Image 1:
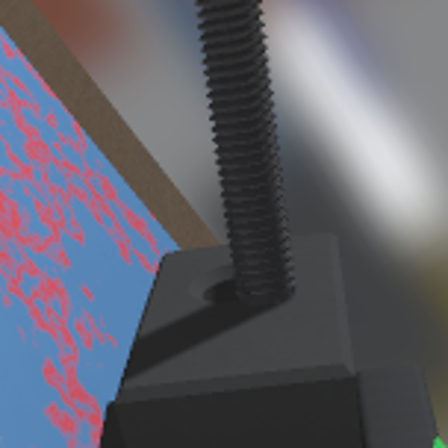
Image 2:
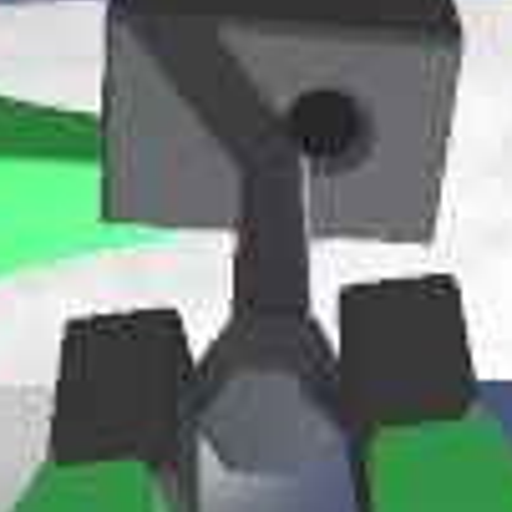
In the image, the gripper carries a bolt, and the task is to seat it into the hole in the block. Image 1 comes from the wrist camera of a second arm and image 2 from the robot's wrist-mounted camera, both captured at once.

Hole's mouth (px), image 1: (232, 281)
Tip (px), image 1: (267, 292)
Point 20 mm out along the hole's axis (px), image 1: (202, 88)
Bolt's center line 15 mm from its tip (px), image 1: (246, 144)
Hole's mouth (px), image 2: (323, 129)
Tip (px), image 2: (274, 165)
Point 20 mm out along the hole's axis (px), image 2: (329, 245)
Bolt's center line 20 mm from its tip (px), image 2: (272, 286)
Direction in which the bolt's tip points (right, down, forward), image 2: [-0.15, -0.55, 0.82]
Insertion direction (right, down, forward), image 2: [-0.15, -0.55, 0.82]
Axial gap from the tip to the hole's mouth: 0.2 mm
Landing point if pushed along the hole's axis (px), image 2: (274, 164)
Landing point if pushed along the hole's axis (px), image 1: (267, 294)

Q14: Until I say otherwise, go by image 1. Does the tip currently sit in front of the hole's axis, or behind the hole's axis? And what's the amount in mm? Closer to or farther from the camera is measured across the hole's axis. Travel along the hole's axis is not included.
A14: 4.3 mm in front

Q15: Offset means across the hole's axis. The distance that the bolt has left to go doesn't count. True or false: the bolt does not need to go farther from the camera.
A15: False
